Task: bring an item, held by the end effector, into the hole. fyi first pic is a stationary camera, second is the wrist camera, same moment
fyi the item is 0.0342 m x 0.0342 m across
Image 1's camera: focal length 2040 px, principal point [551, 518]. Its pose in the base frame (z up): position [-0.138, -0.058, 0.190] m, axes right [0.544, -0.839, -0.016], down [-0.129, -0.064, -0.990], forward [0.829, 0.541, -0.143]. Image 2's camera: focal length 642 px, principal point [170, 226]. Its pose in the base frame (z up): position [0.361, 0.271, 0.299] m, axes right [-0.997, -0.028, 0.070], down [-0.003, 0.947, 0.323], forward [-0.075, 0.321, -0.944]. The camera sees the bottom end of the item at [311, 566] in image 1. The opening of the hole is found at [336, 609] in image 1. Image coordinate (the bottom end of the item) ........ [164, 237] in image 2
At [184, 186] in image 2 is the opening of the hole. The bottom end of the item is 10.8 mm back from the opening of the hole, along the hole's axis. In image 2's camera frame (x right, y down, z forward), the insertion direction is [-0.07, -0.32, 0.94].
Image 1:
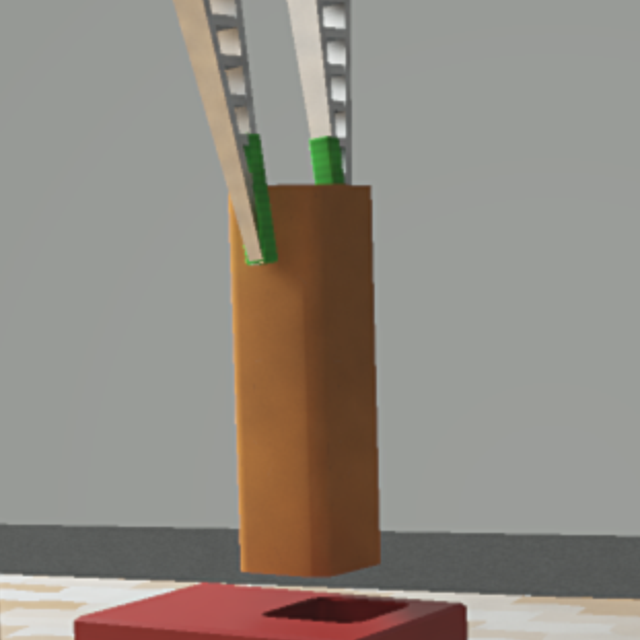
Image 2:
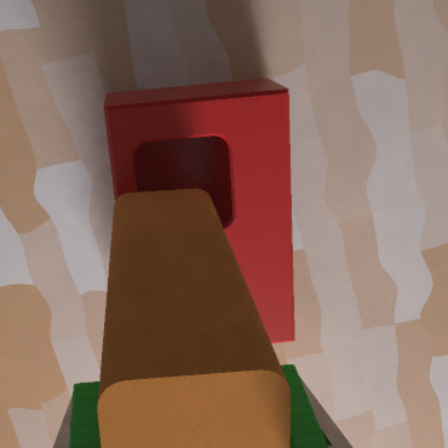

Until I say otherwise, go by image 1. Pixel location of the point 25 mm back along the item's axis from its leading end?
[309, 487]
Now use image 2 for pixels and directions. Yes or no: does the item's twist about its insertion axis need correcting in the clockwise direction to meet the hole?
No
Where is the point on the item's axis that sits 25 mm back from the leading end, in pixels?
[168, 263]
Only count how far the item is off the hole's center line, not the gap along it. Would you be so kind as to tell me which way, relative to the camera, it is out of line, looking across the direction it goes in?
Away from the camera
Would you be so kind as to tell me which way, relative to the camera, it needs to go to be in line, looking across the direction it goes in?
Toward the camera
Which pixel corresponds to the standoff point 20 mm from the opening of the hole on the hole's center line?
[189, 202]
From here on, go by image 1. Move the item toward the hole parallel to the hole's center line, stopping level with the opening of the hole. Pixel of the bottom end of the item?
[312, 601]
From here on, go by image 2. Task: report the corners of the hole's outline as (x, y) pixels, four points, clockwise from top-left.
[131, 144], [228, 134], [233, 226], [141, 235]
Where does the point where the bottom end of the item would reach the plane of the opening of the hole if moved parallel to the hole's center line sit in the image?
[162, 227]
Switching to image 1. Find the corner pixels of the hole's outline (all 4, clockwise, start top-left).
[257, 615], [320, 596], [414, 603], [354, 623]
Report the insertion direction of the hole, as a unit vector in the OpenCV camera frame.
[0.02, 0.99, 0.14]
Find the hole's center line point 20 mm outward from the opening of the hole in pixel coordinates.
[334, 544]
